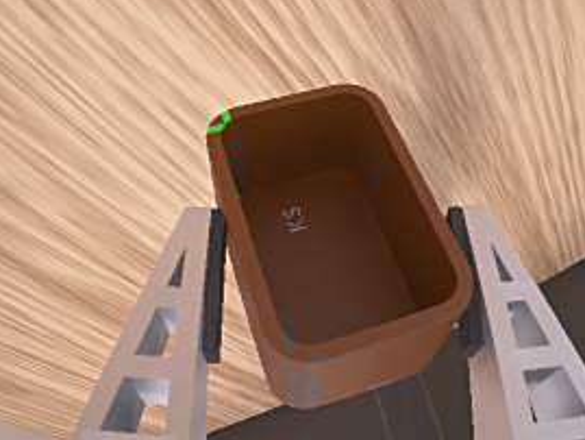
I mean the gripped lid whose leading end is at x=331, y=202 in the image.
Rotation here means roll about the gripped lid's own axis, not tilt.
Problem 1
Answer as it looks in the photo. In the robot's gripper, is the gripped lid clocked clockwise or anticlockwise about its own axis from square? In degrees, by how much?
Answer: anticlockwise, 17.1°
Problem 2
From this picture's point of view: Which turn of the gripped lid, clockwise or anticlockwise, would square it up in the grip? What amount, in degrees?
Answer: clockwise, 17.1°
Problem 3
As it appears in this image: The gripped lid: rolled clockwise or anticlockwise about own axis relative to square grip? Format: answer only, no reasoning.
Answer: anticlockwise
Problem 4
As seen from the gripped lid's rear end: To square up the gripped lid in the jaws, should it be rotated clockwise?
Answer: no
